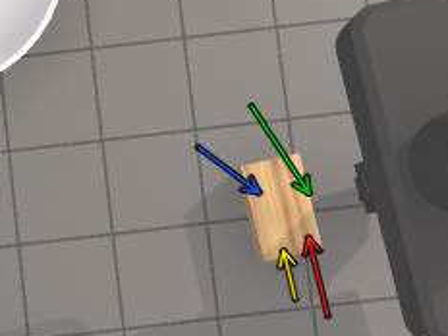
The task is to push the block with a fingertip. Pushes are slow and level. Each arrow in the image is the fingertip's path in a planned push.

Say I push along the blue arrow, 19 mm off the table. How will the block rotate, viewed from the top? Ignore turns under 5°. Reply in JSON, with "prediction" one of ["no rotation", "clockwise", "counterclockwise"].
{"prediction": "clockwise"}
